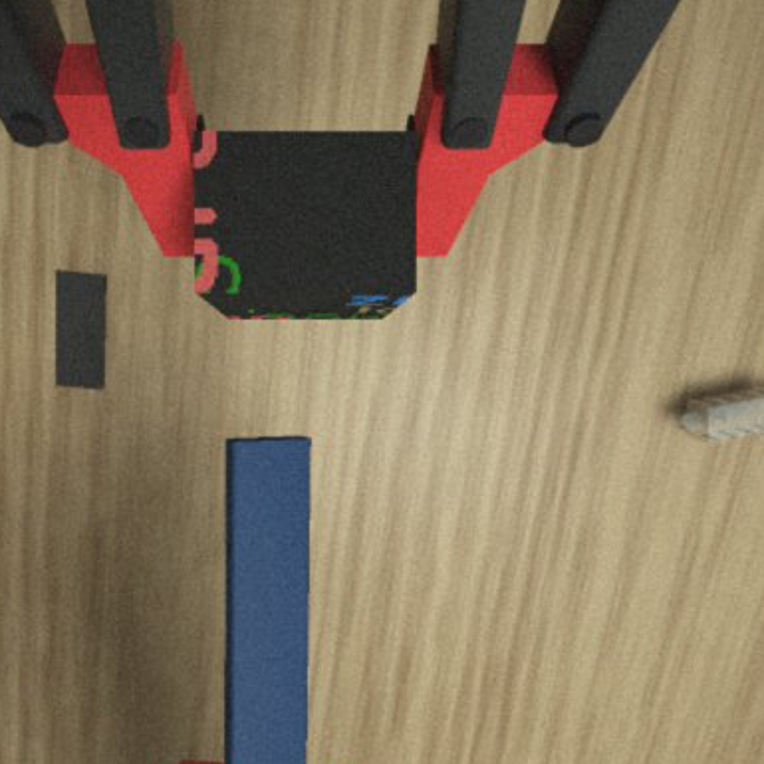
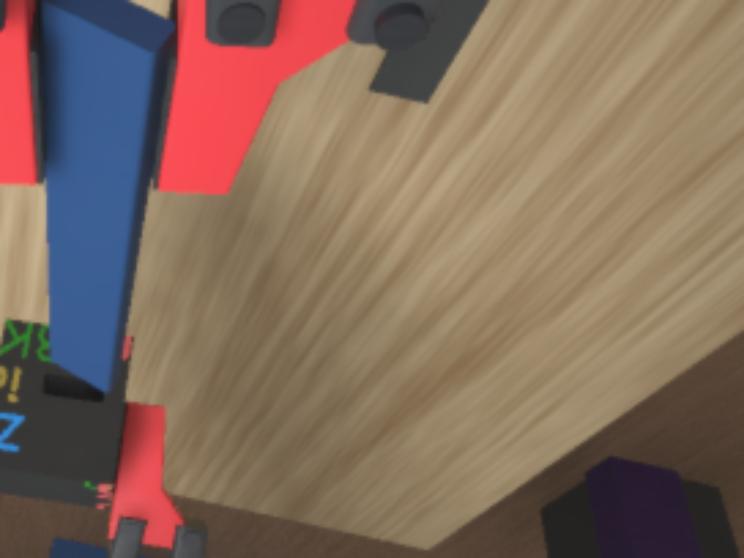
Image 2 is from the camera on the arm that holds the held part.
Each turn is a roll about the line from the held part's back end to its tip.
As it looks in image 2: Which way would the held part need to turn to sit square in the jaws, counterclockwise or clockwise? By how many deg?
30 deg counterclockwise
